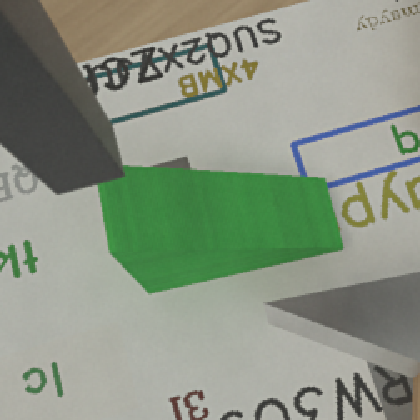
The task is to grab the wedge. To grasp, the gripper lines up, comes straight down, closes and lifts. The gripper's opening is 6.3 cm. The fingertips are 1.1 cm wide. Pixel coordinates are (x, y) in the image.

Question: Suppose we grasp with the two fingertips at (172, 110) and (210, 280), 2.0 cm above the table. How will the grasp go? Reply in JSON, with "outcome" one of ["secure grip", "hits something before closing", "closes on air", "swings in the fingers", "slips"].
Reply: {"outcome": "secure grip"}
